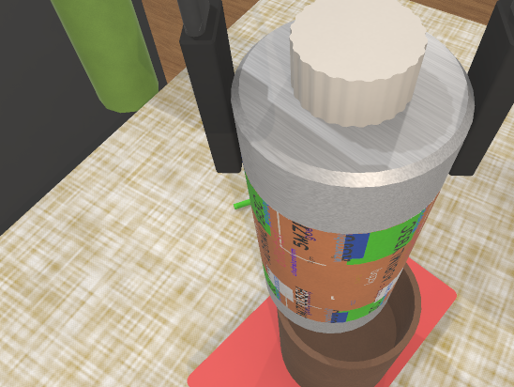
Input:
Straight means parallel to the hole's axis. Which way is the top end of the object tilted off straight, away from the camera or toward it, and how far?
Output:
Toward the camera, 1.9 degrees
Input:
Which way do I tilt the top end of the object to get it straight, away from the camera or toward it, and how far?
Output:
Away from the camera, 1.9 degrees
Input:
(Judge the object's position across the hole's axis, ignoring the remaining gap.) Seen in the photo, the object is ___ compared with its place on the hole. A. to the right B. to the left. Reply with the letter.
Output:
B
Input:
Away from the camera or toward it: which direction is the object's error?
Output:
Away from the camera.
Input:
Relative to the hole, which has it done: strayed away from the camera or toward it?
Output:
away
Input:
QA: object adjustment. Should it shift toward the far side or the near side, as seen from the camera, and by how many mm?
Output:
Near side, 6.6 mm
